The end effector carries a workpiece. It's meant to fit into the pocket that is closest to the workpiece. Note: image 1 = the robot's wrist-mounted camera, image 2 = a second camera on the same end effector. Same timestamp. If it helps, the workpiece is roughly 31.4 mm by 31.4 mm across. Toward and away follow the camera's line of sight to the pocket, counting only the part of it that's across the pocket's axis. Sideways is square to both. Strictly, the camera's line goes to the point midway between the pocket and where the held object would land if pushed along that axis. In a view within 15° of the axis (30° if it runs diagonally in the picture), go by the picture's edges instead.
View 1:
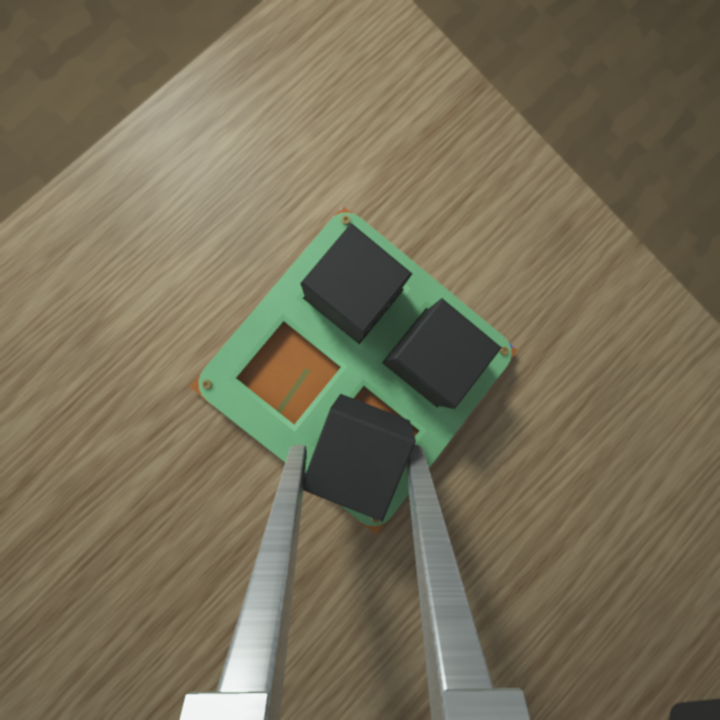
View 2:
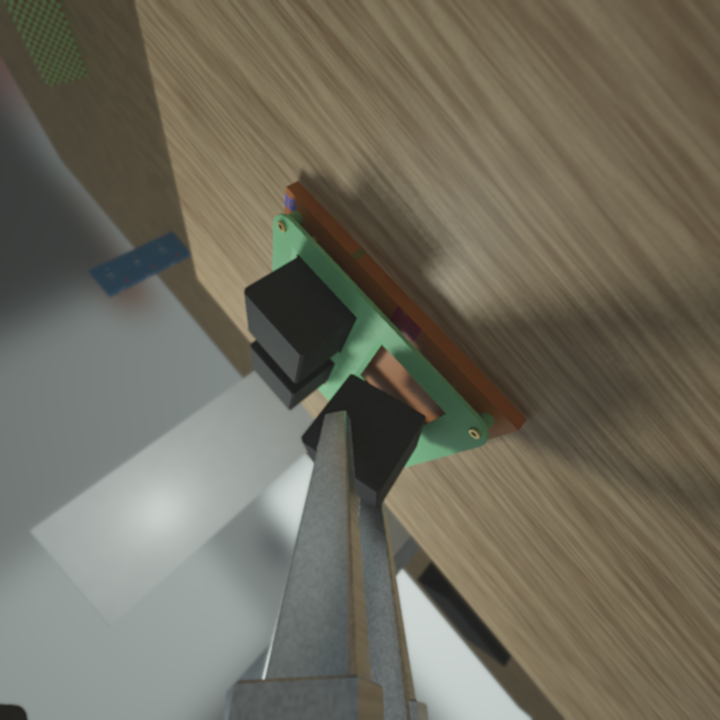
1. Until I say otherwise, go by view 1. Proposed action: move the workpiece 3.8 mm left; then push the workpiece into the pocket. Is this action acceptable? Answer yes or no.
No. That move goes the wrong way. Swing the workpiece's rear end 8 degrees right and 8 degrees up in the image, pivoting on its leading end. Turn it 18 degrees clockwise, as seen from its rear end. Shift the workpiece 3.8 mm right. Then slide it straight in.
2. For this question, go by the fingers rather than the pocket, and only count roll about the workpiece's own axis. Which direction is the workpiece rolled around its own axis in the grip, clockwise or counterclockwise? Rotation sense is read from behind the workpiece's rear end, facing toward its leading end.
Clockwise
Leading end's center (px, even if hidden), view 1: [362, 439]
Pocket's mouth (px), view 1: [369, 437]
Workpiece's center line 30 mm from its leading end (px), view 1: [356, 465]
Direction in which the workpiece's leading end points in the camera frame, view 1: [0.06, -0.11, 0.99]
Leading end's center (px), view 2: [387, 410]
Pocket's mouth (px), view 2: [396, 393]
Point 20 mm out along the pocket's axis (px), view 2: [360, 426]
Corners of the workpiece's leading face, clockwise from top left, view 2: [354, 374], [424, 415], [416, 443], [357, 407]
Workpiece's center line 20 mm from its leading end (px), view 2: [358, 452]
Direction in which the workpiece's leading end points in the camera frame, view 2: [0.56, -0.73, 0.40]
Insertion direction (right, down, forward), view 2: [0.70, -0.59, 0.40]
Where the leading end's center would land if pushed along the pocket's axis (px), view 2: [398, 400]
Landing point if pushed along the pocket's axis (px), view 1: [360, 437]
